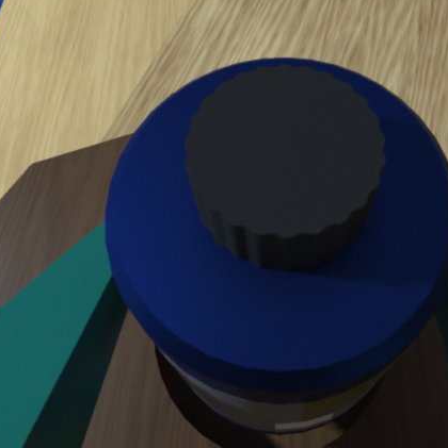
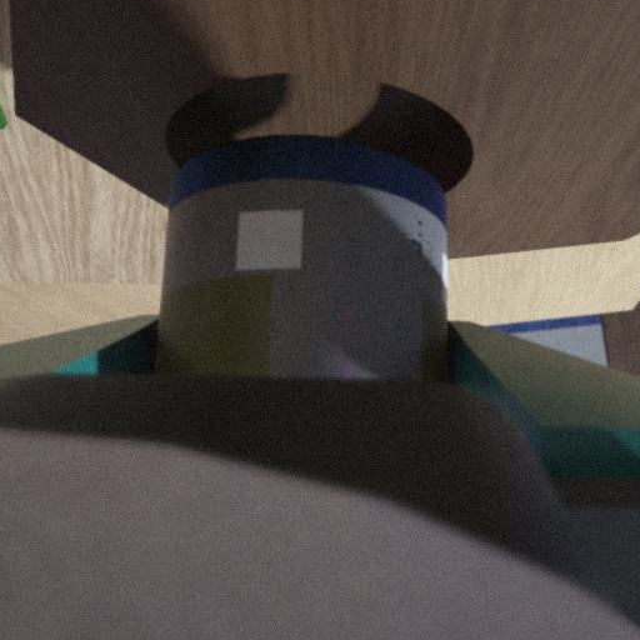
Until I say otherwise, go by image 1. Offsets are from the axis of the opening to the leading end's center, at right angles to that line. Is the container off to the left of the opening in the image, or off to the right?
It's off to the right.
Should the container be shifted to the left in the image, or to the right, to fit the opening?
It should be shifted to the left.
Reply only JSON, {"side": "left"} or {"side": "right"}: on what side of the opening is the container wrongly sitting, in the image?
{"side": "right"}
